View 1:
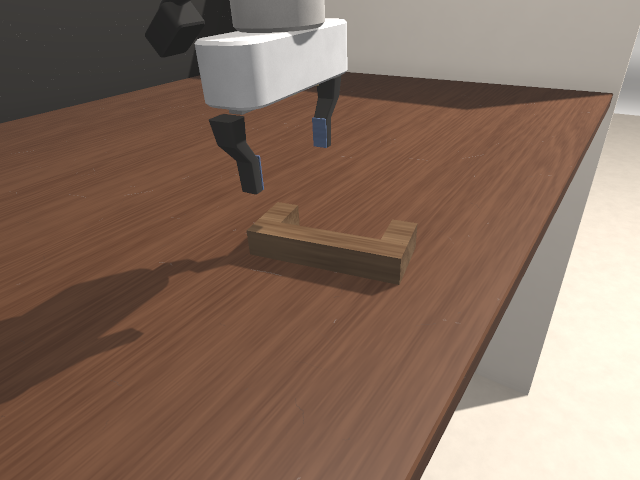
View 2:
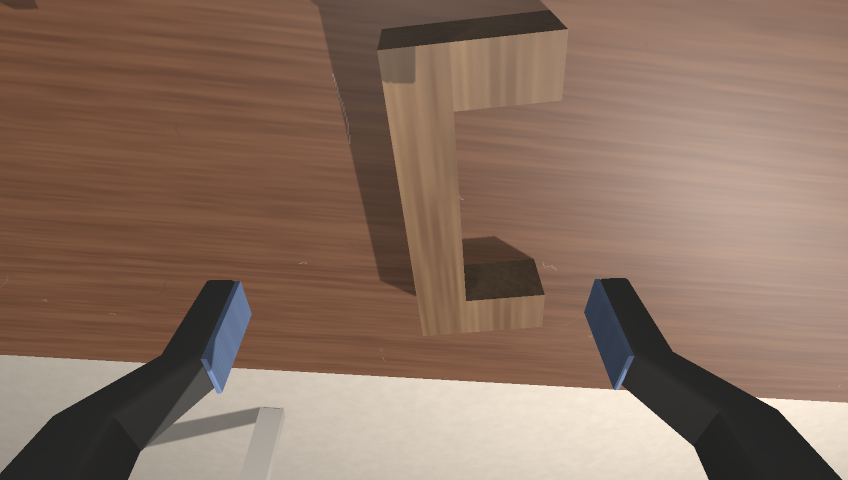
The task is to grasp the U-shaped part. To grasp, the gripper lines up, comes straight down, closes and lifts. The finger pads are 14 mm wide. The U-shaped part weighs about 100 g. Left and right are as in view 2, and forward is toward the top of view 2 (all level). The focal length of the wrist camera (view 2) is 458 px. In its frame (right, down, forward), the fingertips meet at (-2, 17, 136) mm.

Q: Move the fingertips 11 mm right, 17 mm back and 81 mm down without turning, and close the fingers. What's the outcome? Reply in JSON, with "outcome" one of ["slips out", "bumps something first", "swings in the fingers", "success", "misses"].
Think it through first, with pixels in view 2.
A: Open fingertips: (330, 194) and (552, 193)
Their height above the table: 17 mm
Way in: clear.
The fingers overlap it by 11 mm from their tips.
Width at the pads: 26 mm
Once gripped, the pads press on it head-on.
Weight: about 100 g
Center of mass: (456, 203), 13 mm horizontally from the middle of where it's gripped
The pads can hold that.
Answer: {"outcome": "success"}
